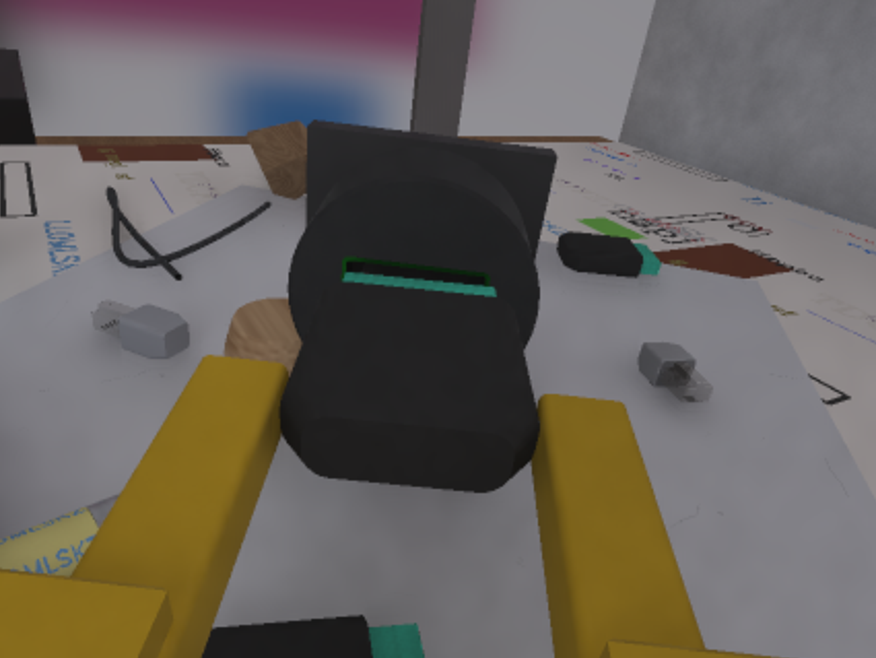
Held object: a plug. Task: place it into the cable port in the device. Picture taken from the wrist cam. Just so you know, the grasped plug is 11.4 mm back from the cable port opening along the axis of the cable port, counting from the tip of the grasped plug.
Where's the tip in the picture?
(418, 296)
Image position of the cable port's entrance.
(414, 285)
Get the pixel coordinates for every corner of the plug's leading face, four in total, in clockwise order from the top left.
(345, 271), (495, 286), (489, 319), (344, 305)
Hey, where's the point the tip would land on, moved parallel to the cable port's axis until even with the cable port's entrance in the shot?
(421, 274)
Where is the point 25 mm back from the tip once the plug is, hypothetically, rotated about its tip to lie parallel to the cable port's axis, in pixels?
(410, 357)
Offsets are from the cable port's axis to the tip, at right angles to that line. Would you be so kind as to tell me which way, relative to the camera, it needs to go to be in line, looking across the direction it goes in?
Away from the camera
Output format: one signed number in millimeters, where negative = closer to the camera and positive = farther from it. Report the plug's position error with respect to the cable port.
-3
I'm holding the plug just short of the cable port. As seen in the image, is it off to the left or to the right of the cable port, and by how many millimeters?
To the right, 1 mm
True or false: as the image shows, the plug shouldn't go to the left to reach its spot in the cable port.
False
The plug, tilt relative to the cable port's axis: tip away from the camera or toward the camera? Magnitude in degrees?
0°
